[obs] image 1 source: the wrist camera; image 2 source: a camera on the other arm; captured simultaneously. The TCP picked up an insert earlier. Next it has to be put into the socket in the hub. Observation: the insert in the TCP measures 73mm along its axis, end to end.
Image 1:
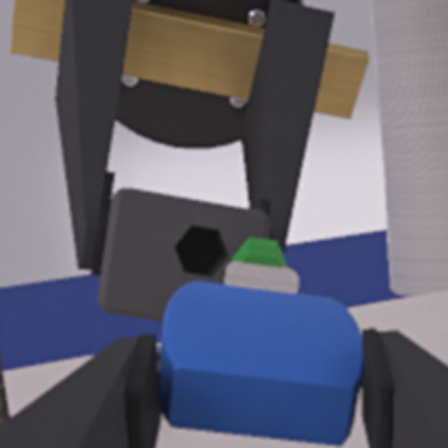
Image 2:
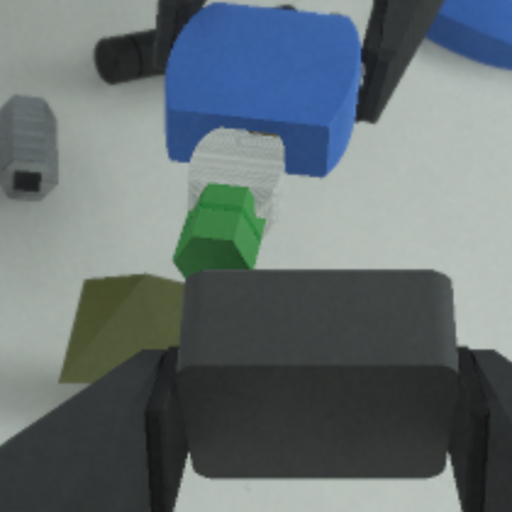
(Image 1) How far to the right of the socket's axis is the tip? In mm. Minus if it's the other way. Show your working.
Tip at [259, 261], socket at [201, 251]
Gap along the axis ≈ 8.0 mm
Pushed straight in, it lands at [254, 259]
Its miss has a component of 52.8 px right
Scale that way ≈ 4.67 px/mm
Offset = 52.8 / 4.67 = 11.3 mm
Final answer: 11.3
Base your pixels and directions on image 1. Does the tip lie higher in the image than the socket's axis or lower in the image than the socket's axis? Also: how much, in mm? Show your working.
Tip at [259, 261], socket at [201, 251]
Gap along the axis ≈ 8.0 mm
Pushed straight in, it lands at [254, 259]
Its miss has a component of 8.5 px toward the bottom of the picture
Scale that way ≈ 4.71 px/mm
Offset = 8.5 / 4.71 = 1.8 mm
Final answer: 1.8 mm lower
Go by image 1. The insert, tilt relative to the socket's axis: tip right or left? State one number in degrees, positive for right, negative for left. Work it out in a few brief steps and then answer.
Tip at [259, 261]
50 mm back along its center line: [260, 348]
If it were straight, that would be at [304, 279]
The difference has a component of 42.0 px left
At about 6.16 px/mm, that's 42.0 / 6.16 = 6.8 mm
Its tail end leans asin(6.8 / 50) = 8° that way, so its tip points right
Final answer: 8
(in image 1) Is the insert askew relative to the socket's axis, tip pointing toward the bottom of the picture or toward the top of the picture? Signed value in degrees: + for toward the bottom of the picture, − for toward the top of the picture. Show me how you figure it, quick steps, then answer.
Tip at [259, 261]
50 mm back along its center line: [260, 348]
If it were straight, that would be at [304, 279]
The difference has a component of 69.8 px toward the bottom of the picture
At about 6.21 px/mm, that's 69.8 / 6.21 = 11.2 mm
Its tail end leans asin(11.2 / 50) = 13° that way, so its tip points toward the top of the picture
Final answer: -13
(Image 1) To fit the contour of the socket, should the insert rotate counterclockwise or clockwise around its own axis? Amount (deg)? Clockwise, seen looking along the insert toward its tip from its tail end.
3 deg clockwise
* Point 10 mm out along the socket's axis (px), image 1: [205, 253]
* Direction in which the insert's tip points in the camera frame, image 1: [-0.03, -0.37, 0.93]
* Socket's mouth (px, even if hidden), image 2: [295, 313]
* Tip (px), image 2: [212, 266]
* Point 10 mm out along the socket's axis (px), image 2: [296, 256]
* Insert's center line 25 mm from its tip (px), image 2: [240, 171]
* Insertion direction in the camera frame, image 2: [0.00, 0.83, -0.56]
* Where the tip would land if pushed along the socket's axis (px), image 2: [209, 312]
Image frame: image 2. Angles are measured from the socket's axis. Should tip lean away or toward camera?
away
